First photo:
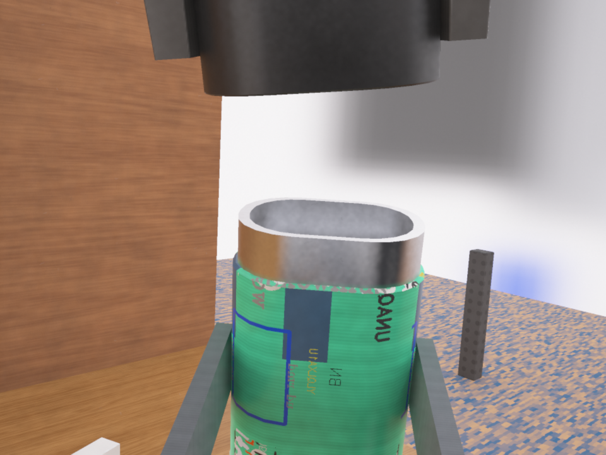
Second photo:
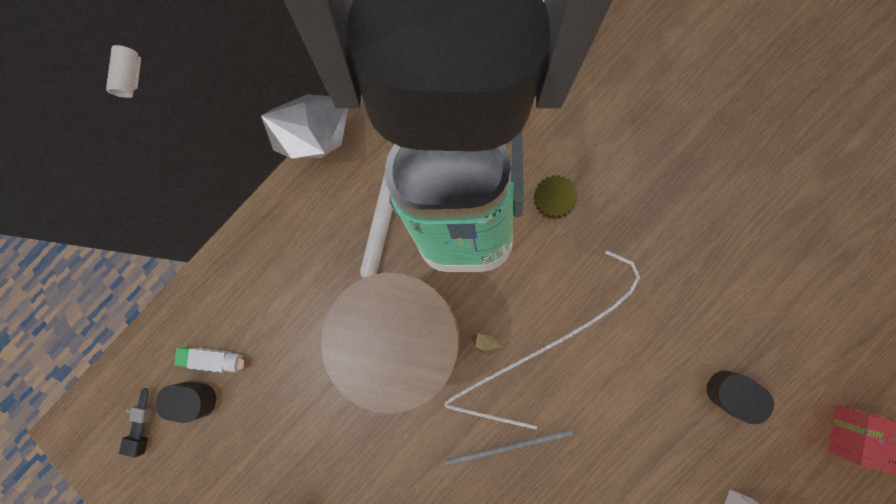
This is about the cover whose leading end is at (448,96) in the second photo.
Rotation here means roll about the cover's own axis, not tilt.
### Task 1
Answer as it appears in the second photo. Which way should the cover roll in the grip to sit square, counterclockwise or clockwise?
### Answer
Counterclockwise
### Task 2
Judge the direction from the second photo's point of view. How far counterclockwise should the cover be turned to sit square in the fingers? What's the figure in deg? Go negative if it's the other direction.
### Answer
+1.6
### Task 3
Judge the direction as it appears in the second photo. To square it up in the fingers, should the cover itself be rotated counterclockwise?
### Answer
Yes
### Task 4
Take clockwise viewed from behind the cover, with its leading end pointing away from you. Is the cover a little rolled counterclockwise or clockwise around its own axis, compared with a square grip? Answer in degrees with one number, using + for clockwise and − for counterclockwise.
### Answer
+1.6
